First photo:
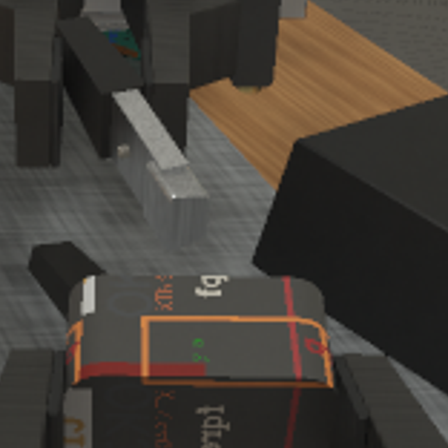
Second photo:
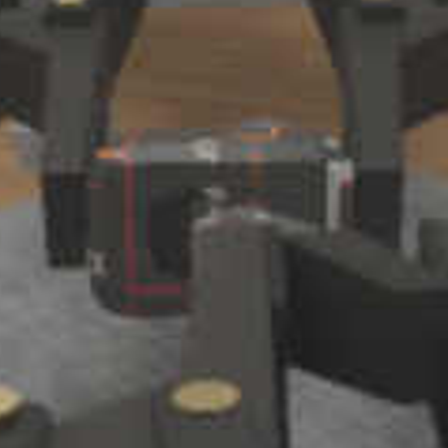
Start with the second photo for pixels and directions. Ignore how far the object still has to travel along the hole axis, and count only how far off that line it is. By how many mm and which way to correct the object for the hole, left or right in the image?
5.2 mm left

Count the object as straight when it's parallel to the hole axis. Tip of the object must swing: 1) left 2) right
2

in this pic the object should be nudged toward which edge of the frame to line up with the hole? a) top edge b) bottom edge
b
